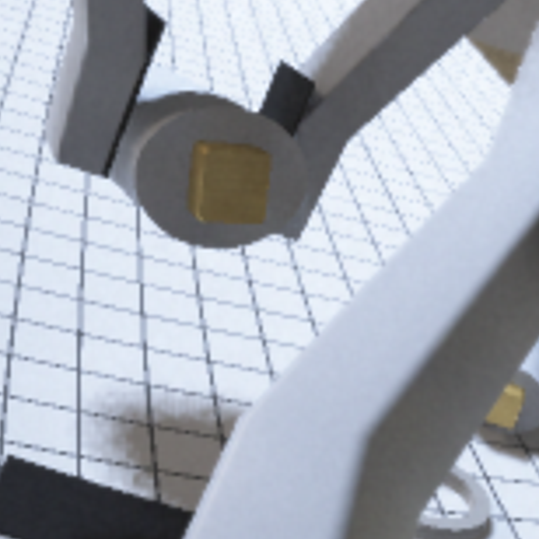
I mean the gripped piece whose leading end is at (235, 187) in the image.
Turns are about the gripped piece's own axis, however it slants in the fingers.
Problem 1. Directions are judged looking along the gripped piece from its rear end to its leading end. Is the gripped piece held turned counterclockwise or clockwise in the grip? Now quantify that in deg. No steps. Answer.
14 deg clockwise

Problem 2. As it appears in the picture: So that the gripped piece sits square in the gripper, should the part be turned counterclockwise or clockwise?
Clockwise

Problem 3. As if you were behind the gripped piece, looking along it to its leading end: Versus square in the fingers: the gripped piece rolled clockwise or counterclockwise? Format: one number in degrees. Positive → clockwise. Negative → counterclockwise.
+14

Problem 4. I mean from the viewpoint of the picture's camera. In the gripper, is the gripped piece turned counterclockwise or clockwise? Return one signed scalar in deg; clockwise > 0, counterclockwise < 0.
-14
